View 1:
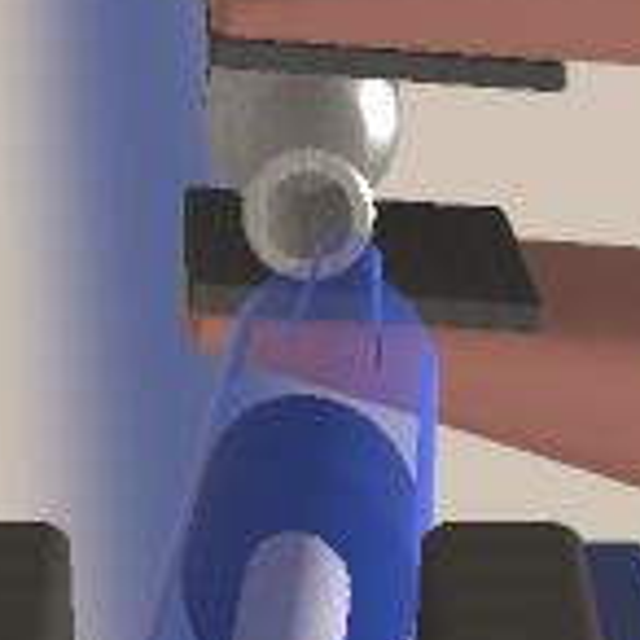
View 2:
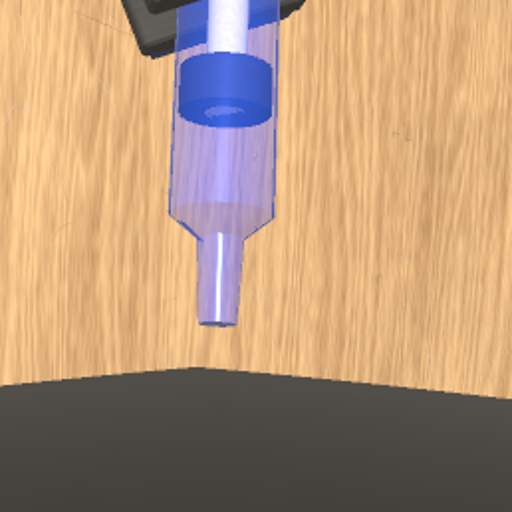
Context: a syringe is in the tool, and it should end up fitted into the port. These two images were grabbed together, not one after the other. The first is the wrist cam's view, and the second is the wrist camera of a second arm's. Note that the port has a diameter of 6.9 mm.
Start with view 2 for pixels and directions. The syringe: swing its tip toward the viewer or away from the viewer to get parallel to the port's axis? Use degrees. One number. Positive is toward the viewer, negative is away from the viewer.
-7.8

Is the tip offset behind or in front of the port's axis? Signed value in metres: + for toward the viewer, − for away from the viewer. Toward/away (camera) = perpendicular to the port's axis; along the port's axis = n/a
+0.0022

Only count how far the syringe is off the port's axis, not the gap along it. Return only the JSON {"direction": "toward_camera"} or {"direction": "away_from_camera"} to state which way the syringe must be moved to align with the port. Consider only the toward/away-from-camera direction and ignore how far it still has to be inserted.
{"direction": "away_from_camera"}

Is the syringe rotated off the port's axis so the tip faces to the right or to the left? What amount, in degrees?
2.4° left
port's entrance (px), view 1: [308, 216]
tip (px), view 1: [348, 264]
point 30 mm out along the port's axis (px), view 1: [323, 484]
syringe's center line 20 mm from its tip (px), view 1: [321, 432]
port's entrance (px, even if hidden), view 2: [195, 415]
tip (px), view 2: [217, 324]
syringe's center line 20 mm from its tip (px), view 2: [223, 165]
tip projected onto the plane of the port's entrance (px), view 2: [217, 416]
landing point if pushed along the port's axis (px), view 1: [340, 184]

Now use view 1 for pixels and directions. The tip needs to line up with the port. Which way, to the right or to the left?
left
